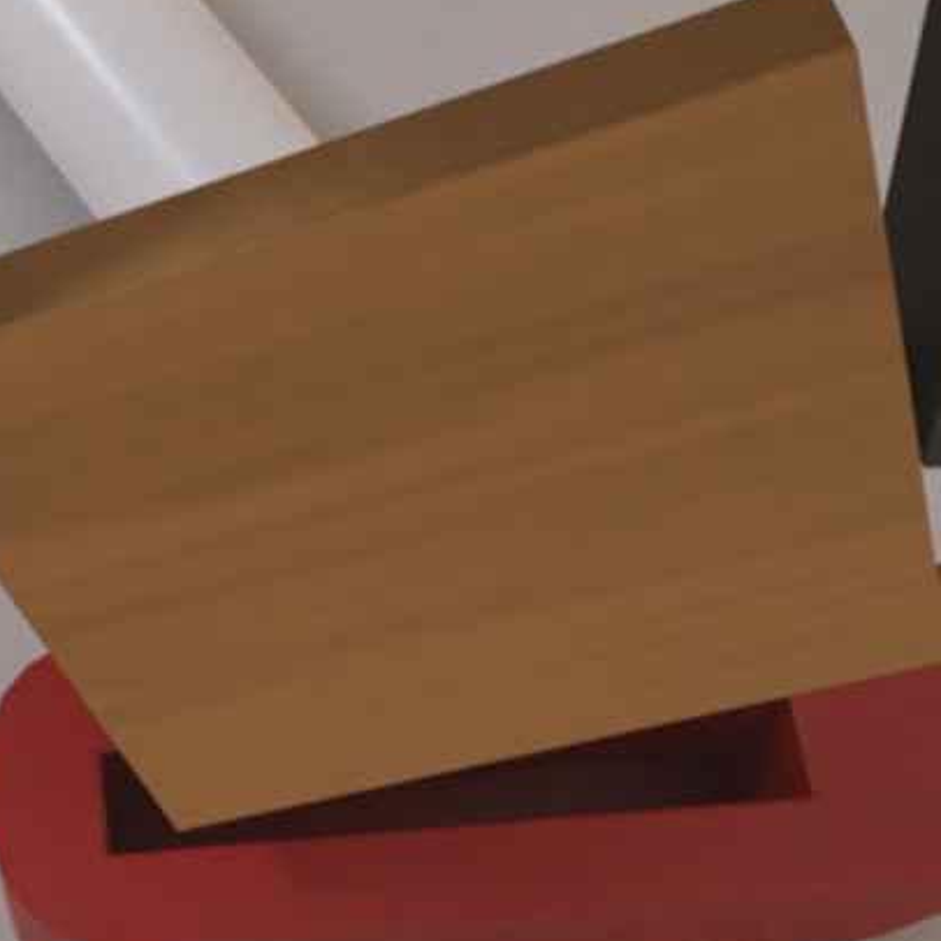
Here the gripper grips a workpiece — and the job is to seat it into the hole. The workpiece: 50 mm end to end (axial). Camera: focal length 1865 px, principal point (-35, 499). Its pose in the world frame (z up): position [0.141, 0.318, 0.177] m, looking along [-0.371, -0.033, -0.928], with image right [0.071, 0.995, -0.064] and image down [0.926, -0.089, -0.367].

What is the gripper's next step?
Tilt the workpiece's back end 22 deg right and 19 deg down in the image, pivoting on its bottom. Move the workpiece 2.4 mm left. Then push it straight in.

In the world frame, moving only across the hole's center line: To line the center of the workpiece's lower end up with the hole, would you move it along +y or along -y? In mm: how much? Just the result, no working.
-y, 2.4 mm

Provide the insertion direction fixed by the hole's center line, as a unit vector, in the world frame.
[0.00, 0.00, -1.00]

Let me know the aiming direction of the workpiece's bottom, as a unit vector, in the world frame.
[0.35, 0.35, -0.87]

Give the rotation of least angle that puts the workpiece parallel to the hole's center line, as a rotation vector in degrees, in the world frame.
[-21, 21, 0]

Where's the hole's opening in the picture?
(451, 772)

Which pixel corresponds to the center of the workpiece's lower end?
(530, 715)

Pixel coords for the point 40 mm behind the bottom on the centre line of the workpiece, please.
(358, 320)

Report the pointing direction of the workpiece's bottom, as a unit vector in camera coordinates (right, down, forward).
[0.43, 0.61, 0.66]

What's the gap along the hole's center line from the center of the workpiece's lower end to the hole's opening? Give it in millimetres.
16.5 mm

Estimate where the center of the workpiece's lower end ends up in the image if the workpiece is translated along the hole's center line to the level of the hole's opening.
(483, 770)

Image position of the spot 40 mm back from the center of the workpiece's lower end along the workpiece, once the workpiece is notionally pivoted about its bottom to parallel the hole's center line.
(709, 501)
